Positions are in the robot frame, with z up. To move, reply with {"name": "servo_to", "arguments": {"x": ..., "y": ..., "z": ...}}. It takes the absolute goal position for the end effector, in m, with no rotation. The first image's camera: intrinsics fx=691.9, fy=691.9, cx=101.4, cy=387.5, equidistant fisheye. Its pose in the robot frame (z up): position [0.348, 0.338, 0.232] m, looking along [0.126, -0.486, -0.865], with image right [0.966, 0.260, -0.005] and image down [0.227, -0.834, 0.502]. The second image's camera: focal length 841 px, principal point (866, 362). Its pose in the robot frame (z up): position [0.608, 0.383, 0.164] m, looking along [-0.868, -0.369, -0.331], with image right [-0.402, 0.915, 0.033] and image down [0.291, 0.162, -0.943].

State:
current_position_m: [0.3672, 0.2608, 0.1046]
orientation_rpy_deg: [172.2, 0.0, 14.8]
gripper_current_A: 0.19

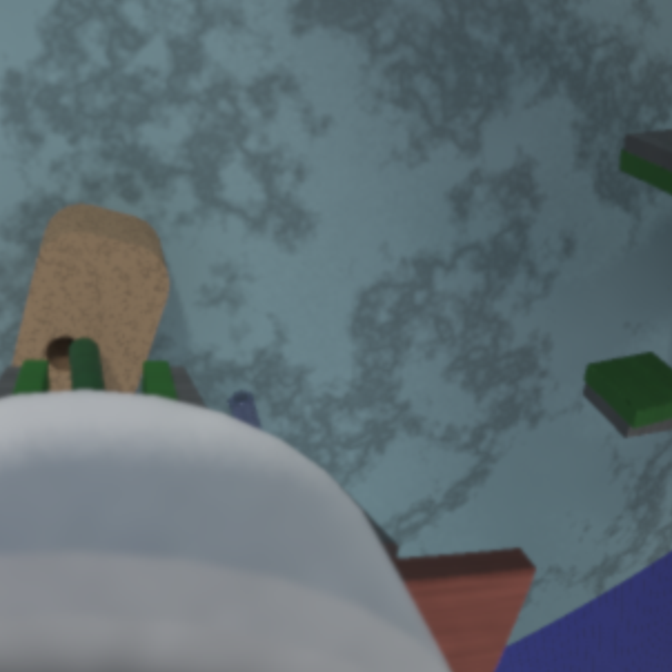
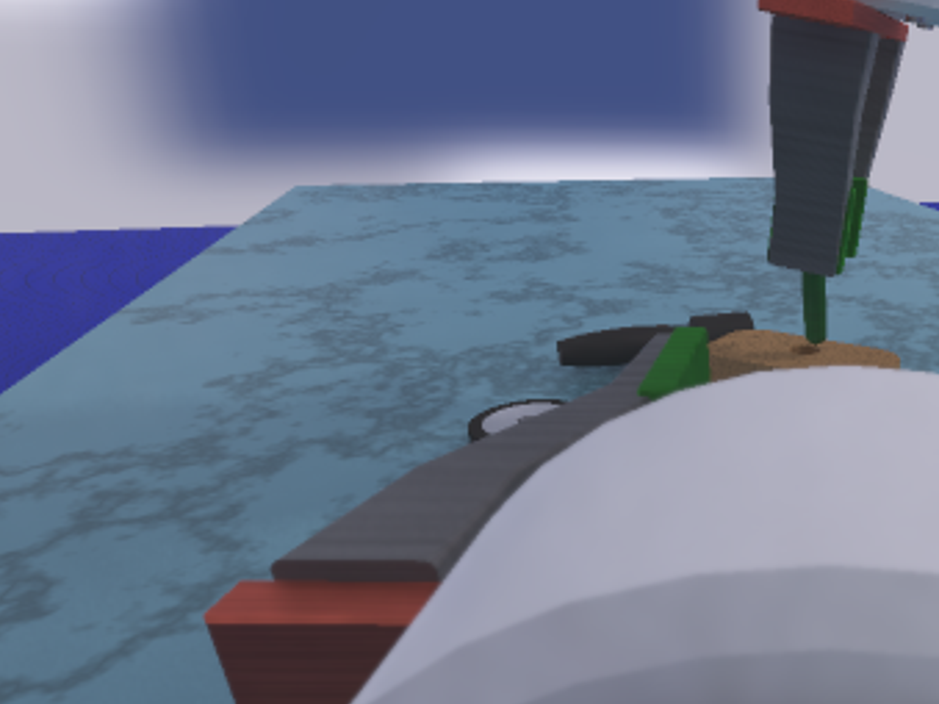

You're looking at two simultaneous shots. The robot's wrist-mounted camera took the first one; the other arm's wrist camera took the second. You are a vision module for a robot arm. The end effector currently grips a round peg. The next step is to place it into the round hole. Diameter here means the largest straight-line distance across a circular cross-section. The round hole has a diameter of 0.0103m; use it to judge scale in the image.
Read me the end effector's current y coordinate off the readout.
0.2608 m

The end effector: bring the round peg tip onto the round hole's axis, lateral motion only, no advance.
{"name": "servo_to", "arguments": {"x": 0.3636, "y": 0.2545, "z": 0.1046}}
